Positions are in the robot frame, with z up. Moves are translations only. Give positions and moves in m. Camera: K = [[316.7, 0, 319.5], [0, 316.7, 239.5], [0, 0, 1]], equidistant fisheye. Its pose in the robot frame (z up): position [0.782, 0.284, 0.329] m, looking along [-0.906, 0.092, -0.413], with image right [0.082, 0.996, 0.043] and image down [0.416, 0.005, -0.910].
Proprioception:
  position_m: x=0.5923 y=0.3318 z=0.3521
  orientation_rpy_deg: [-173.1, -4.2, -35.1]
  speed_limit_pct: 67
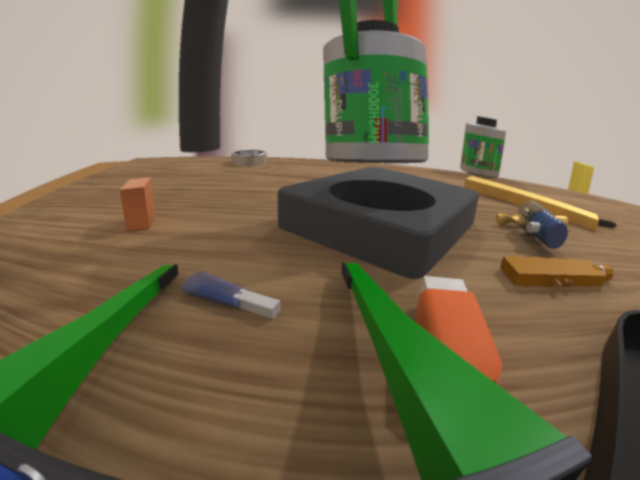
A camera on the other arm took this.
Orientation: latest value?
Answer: [-173.1, -4.2, -35.1]

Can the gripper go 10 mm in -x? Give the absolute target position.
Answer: x=0.5823 y=0.3318 z=0.3521
